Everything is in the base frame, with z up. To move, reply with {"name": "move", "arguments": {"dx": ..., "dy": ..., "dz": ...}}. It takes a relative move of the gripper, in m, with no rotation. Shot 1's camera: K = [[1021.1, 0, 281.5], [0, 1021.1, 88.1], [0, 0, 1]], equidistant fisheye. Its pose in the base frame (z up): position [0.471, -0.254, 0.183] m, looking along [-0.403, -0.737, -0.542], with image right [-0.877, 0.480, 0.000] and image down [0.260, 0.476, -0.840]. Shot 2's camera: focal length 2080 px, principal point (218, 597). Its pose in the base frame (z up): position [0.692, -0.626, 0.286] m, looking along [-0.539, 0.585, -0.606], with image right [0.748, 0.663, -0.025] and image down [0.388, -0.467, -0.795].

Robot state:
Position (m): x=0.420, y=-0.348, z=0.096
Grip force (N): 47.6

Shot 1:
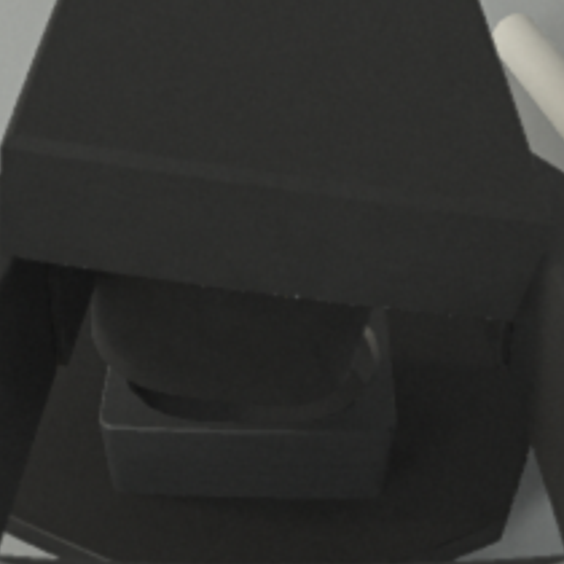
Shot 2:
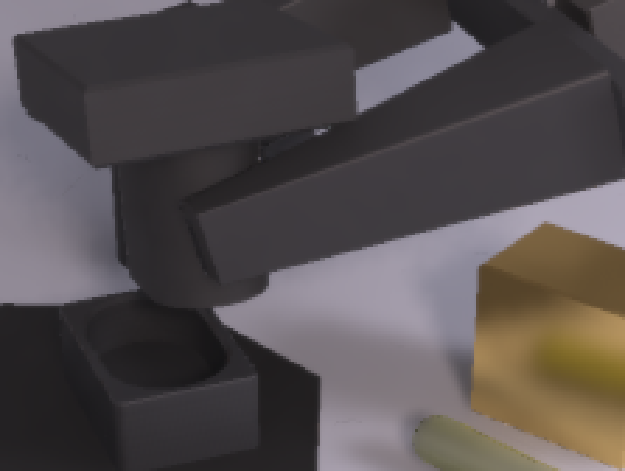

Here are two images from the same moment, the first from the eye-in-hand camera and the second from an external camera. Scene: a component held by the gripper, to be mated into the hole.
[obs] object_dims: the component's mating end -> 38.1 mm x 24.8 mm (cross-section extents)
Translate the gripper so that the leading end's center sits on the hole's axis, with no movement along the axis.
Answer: {"name": "move", "arguments": {"dx": -0.007, "dy": -0.006, "dz": 0.000}}
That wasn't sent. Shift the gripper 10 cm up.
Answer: {"name": "move", "arguments": {"dx": 0.000, "dy": 0.000, "dz": 0.100}}
